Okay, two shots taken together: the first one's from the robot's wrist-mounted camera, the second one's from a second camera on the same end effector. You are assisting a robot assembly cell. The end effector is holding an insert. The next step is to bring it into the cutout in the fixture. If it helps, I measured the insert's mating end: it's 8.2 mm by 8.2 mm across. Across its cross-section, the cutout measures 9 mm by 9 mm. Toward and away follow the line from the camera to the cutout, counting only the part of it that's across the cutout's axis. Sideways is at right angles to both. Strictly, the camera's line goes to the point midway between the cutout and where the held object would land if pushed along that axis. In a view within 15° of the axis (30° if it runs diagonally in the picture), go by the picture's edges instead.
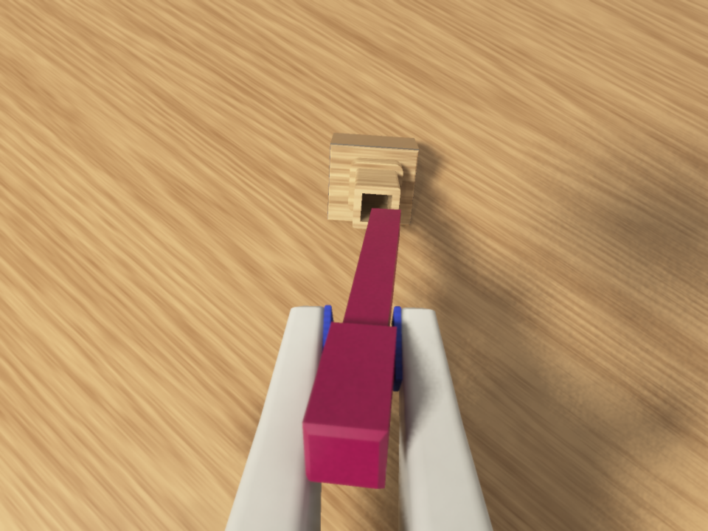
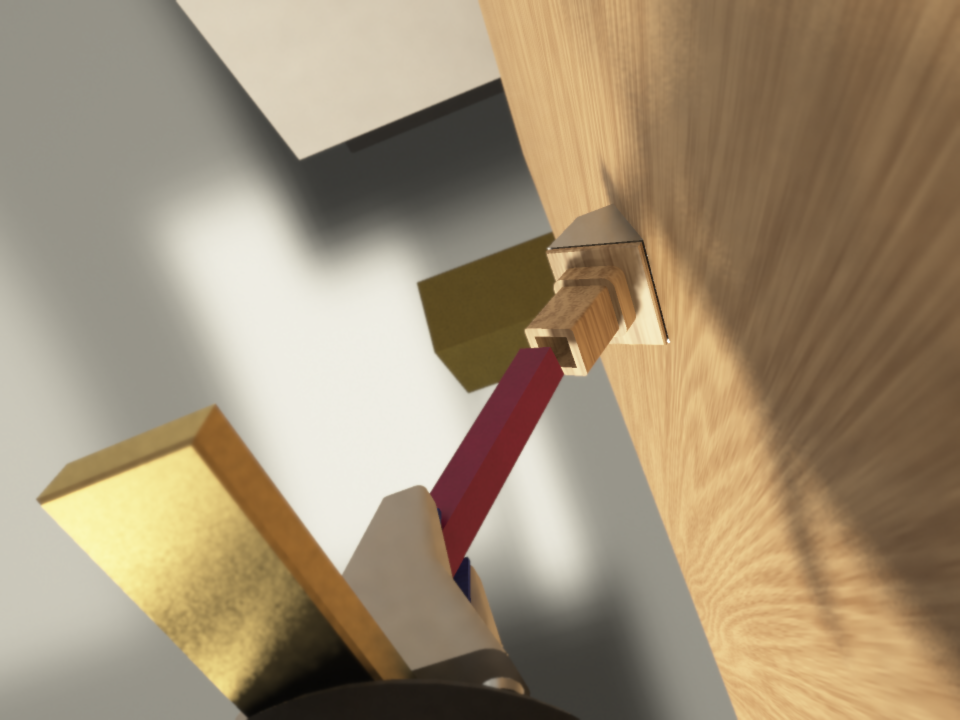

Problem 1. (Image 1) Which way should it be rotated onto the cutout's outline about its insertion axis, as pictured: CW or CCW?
CW
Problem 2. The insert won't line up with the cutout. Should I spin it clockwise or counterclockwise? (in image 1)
Spin it 3° clockwise.
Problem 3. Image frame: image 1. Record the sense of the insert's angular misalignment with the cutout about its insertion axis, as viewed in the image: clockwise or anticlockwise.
anticlockwise
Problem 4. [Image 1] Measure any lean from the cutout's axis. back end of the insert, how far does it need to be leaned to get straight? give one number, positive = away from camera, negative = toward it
-2°
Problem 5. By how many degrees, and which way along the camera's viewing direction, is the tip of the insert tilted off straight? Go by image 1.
2° toward the camera
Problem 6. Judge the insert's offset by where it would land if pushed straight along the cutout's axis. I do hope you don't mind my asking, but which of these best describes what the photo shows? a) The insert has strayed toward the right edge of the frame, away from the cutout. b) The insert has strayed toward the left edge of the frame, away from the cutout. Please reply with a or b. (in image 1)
a
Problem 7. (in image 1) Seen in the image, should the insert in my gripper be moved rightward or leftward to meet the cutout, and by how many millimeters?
Leftward, 2.5 mm
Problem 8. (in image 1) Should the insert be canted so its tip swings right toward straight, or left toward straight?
Left
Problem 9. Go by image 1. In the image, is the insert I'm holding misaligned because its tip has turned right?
Yes
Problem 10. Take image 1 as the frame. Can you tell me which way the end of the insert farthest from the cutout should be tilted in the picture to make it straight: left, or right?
Right
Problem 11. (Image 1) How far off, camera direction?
1.7 mm too far from the camera.
